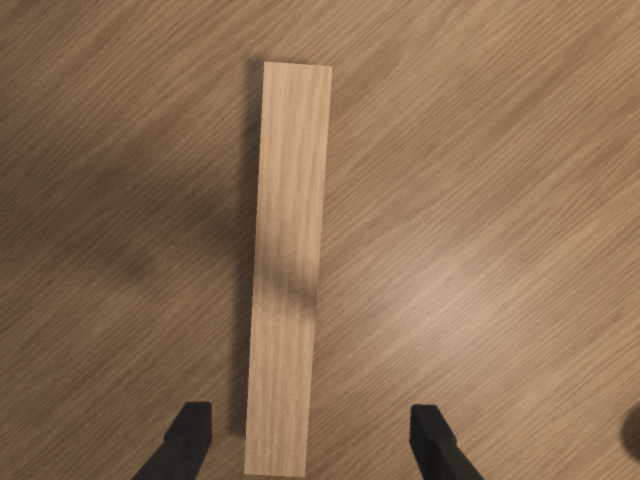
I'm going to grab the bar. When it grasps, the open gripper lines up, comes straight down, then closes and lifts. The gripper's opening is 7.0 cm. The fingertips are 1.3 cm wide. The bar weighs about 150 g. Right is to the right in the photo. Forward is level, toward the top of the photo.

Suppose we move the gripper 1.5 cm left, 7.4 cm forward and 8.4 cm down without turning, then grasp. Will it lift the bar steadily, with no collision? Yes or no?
Yes

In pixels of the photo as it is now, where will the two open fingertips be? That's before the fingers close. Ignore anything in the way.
(224, 208) and (348, 211)

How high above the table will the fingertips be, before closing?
2.1 cm

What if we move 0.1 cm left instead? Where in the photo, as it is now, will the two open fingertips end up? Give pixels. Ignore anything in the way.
(208, 422) and (405, 424)

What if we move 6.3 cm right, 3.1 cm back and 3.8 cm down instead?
(372, 433) and (520, 435)

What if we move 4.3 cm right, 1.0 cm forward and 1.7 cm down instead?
(333, 371) and (507, 374)

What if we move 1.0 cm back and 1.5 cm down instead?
(223, 422) and (399, 425)
